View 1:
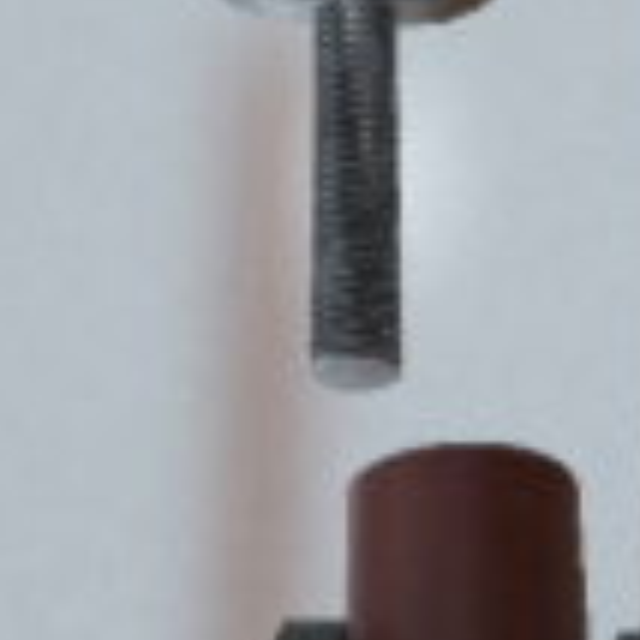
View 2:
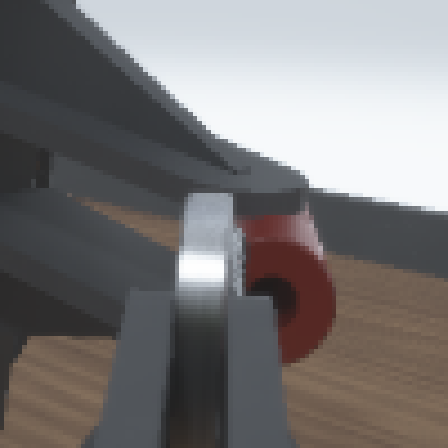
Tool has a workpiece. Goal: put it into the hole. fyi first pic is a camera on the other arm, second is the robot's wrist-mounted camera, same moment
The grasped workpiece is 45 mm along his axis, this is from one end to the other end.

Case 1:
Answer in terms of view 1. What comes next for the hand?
Tilt the workpiece's tail end 3° away from the camera, pivoting on its tip. Move the workpiece 0.0066 m right and 0.0065 m away from the camera. Then guide it straight in.
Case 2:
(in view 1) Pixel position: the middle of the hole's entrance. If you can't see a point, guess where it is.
(462, 485)
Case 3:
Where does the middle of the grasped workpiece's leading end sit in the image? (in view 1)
(356, 375)
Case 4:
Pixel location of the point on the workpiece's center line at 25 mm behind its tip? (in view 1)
(356, 43)
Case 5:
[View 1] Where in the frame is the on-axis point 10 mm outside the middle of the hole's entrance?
(458, 345)
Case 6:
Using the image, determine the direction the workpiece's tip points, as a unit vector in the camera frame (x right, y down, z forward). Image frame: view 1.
[0.05, 0.87, -0.50]
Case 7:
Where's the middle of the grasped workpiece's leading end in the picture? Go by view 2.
(222, 247)
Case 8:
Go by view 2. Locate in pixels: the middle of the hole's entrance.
(271, 302)
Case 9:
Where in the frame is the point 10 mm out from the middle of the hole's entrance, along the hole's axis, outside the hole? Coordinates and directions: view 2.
(275, 328)
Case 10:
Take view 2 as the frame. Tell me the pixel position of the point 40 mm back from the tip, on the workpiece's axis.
(198, 362)
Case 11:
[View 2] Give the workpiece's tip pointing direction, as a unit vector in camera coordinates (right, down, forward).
[0.05, 0.05, 1.00]
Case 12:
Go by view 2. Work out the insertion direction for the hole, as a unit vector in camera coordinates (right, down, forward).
[0.00, 0.04, 1.00]
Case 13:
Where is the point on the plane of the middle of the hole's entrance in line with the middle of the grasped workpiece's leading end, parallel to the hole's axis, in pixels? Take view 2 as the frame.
(222, 238)
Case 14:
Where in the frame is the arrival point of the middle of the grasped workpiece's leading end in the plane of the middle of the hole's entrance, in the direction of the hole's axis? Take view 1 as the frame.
(355, 447)
